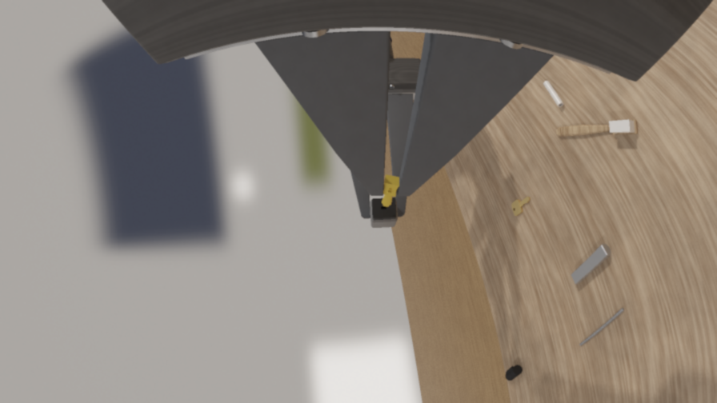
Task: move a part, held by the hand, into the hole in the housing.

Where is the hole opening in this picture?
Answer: (384, 207)

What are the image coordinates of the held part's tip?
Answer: (385, 205)

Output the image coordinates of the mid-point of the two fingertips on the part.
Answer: (390, 192)

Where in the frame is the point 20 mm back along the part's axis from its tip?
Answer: (388, 196)

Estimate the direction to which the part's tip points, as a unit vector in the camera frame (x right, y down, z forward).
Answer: [0.00, 0.28, 0.96]

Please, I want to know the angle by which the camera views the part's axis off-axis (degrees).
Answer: 17

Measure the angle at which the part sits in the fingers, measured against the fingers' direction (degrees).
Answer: 4

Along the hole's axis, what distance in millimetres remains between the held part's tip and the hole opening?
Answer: Can't tell exactly from nearly end-on: probably 2 to 23 mm. A side view would help.

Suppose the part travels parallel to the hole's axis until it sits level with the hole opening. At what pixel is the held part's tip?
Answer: (385, 207)

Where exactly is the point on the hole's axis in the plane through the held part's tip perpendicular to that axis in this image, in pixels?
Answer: (384, 205)

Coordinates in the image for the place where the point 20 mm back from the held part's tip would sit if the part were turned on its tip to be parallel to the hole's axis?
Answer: (387, 197)

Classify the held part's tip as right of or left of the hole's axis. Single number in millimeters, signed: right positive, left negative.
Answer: 1

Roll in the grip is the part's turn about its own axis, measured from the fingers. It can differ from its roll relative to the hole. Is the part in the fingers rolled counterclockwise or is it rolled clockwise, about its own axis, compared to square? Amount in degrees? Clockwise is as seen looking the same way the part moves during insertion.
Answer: Can't tell exactly from this view: somewhere between 28° clockwise and 13° counterclockwise. A closer look or another angle would help.

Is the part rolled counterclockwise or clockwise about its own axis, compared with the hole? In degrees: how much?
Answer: Hard to tell from this view: probably between 38° clockwise and 3° counterclockwise. I'd look again from closer, or from another side.

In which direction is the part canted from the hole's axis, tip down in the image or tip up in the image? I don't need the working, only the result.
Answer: Down

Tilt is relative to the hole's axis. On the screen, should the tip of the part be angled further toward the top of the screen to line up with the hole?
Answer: Yes
